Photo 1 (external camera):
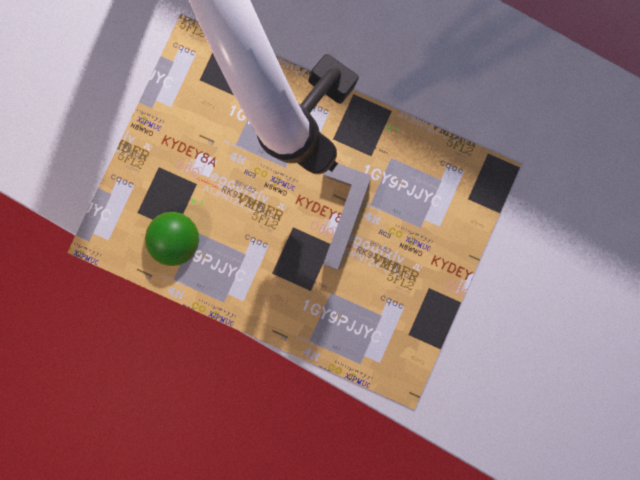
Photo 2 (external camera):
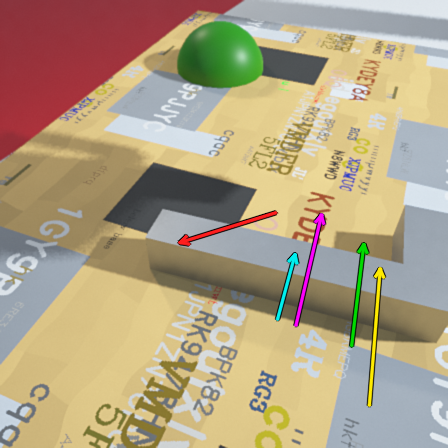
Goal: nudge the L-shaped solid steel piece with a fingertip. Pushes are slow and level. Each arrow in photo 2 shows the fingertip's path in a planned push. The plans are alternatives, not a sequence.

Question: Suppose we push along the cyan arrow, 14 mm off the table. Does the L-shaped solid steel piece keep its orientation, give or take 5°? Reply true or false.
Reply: false

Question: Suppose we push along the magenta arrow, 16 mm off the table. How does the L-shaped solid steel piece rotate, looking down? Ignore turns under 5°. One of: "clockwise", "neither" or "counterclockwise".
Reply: clockwise
